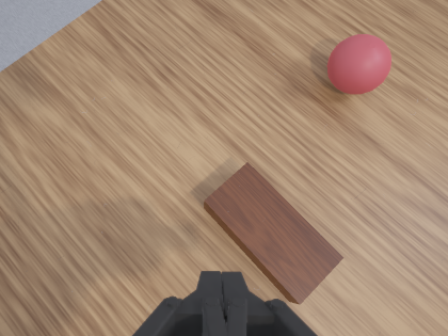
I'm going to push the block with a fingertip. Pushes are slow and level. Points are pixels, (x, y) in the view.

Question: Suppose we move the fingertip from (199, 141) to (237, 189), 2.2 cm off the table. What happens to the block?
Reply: It slides along with almost no turn.
